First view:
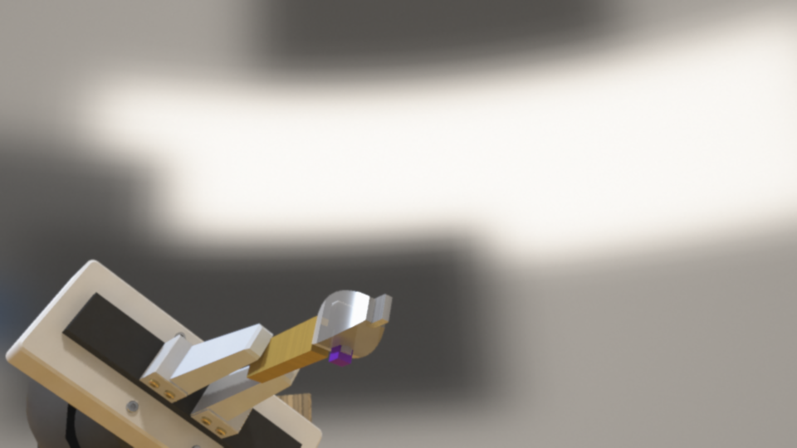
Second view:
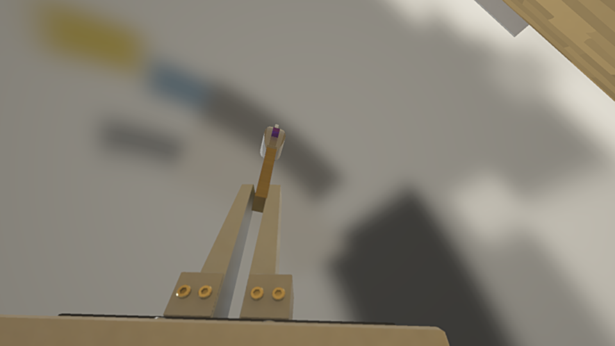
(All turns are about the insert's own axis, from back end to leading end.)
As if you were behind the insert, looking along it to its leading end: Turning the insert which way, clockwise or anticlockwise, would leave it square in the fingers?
Anticlockwise
